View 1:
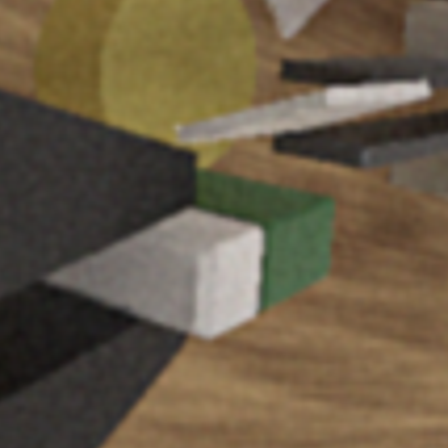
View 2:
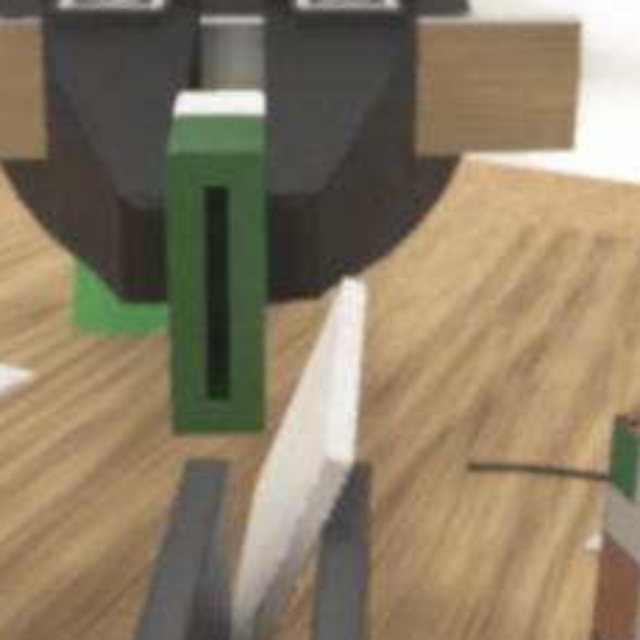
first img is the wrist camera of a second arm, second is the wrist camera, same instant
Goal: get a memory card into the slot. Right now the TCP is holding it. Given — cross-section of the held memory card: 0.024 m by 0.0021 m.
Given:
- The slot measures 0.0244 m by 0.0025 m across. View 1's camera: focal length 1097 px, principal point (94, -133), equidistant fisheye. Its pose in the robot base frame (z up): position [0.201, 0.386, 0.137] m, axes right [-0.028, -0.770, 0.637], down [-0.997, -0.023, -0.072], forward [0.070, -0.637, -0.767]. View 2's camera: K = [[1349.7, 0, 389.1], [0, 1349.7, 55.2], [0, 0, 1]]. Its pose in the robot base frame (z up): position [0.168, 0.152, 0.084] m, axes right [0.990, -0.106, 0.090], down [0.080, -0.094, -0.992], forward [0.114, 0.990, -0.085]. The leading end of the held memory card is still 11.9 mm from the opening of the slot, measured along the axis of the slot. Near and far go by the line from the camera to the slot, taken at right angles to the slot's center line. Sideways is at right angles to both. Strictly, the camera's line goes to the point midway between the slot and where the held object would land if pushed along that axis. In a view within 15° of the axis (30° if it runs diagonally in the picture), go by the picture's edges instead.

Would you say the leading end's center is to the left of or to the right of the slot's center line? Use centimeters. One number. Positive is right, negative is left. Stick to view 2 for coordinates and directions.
0.94
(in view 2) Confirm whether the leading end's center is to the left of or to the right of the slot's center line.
right
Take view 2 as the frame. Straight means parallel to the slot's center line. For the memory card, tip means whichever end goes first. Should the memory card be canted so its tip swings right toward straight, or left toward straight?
Left
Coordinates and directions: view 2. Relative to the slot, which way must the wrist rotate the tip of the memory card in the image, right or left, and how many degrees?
Left, 6.0 degrees
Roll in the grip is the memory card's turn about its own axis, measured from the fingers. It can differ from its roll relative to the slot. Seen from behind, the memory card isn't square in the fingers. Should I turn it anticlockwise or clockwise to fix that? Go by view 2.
anticlockwise
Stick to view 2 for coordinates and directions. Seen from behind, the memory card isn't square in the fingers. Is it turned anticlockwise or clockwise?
clockwise
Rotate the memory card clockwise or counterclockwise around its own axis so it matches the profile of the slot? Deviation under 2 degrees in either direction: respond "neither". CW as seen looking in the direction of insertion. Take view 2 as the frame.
counterclockwise
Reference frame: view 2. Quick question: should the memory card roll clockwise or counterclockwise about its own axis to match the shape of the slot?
counterclockwise
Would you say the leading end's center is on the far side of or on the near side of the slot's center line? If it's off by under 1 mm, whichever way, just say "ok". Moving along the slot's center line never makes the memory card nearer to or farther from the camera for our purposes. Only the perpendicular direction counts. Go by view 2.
far side
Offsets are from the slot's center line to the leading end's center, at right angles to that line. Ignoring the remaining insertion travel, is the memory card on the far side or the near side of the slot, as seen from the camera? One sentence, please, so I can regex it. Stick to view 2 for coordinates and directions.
It is on the far side.
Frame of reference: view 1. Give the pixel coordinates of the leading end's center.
(248, 117)
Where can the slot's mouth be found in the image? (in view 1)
(218, 211)
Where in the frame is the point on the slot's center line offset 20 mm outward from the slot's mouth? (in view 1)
(303, 180)
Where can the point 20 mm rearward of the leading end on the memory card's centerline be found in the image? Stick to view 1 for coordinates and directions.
(323, 111)
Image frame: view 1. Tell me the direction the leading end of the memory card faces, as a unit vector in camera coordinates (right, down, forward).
[-0.65, -0.14, -0.74]
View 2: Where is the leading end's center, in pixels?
(310, 385)
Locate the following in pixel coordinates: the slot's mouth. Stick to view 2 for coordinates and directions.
(216, 297)
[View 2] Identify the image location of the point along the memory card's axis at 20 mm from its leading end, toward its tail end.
(293, 501)
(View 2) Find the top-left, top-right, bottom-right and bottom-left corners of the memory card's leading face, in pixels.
(345, 276), (365, 284), (276, 490), (256, 483)
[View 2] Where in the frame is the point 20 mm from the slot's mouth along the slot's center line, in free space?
(209, 388)
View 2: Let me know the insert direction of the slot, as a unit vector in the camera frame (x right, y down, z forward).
[-0.09, -0.24, 0.97]
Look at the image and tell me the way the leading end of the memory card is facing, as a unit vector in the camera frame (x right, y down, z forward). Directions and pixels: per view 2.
[0.01, -0.25, 0.97]
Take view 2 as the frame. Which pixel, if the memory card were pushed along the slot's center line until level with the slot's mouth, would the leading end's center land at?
(306, 332)
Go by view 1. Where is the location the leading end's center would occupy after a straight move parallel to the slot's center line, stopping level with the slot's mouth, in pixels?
(194, 132)
